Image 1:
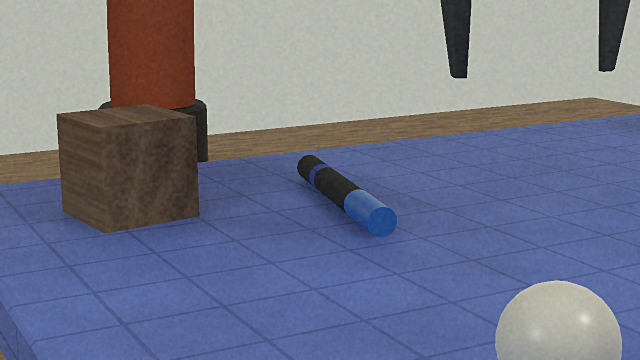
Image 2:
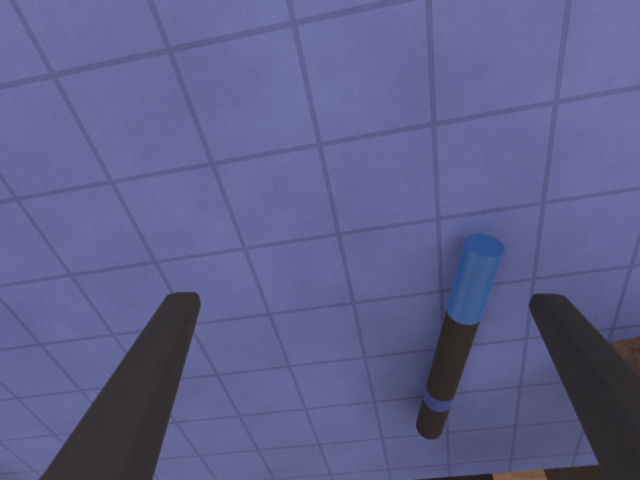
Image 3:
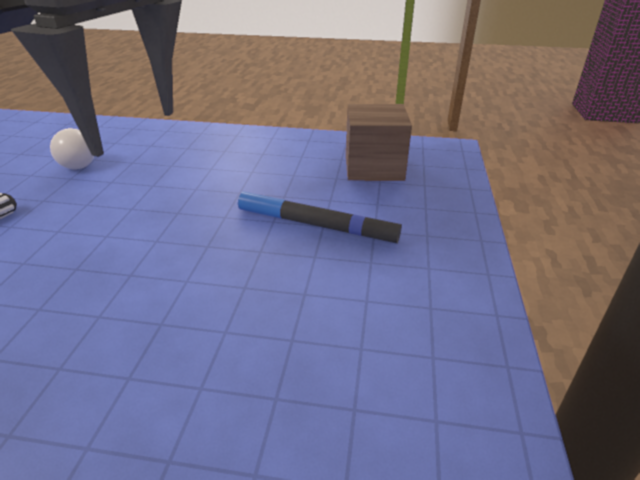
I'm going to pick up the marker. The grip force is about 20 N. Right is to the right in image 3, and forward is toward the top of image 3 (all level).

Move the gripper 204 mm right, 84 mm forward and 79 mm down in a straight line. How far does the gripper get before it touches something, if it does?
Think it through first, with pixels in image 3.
Path of the gripper's tip: (136, 133) to (397, 177)
Height above the table: 87 mm to 8 mm
After 159 mm, a finger hits the cube at (350, 123).
Answer: About 159 mm
